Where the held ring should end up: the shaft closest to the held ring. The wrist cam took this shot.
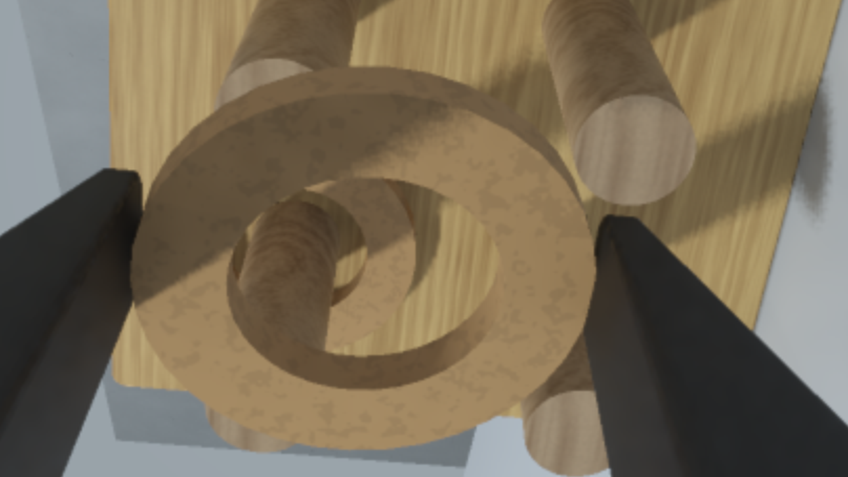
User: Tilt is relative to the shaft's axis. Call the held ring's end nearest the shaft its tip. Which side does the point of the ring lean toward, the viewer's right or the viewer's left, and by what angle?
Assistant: The viewer's left, 4°
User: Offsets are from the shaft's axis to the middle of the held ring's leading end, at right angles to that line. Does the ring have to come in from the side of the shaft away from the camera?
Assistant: No
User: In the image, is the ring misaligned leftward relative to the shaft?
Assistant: No
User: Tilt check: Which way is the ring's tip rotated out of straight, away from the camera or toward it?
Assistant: The tip is rotated 7° toward the camera.
